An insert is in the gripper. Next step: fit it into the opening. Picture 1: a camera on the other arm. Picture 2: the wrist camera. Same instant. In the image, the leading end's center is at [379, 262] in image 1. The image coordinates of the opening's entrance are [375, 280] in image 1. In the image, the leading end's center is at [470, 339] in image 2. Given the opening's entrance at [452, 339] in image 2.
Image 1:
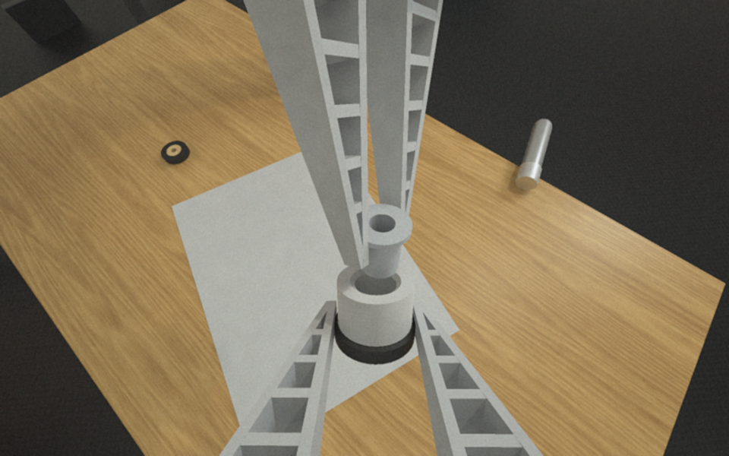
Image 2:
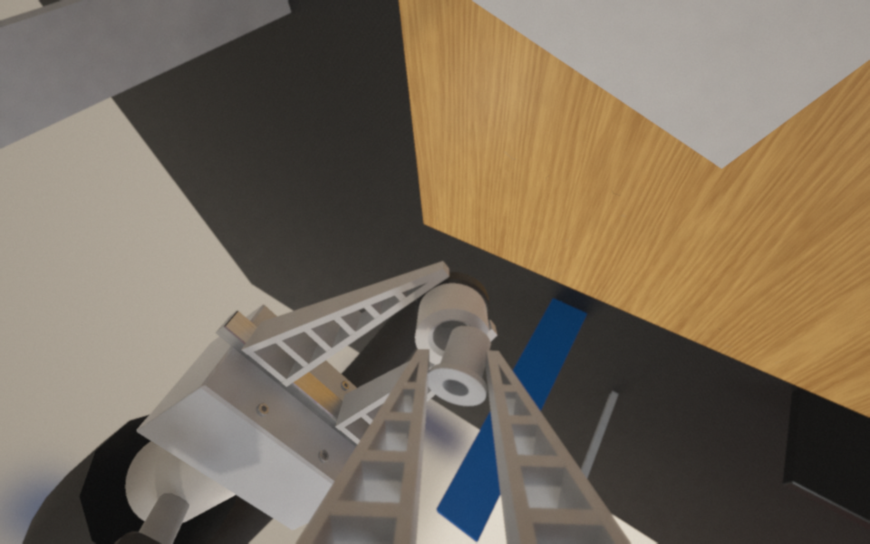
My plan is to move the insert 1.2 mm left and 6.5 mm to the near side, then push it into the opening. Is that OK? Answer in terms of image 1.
Not yet. Tilt the insert's tail end 20 deg to the far side, pivoting on its leading end. Then make that move, and push it straight in.
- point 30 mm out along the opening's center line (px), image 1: [377, 196]
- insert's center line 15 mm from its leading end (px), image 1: [381, 232]
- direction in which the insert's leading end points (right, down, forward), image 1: [-0.01, 0.72, 0.69]
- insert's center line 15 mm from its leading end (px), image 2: [459, 376]
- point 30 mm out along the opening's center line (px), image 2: [452, 407]
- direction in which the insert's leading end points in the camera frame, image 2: [0.31, -0.64, 0.71]
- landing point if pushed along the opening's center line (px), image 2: [470, 334]
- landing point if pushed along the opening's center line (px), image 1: [379, 270]
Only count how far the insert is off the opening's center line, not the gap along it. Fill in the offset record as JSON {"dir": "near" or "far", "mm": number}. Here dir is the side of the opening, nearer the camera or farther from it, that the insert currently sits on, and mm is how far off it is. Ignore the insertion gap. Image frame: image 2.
{"dir": "near", "mm": 2.3}
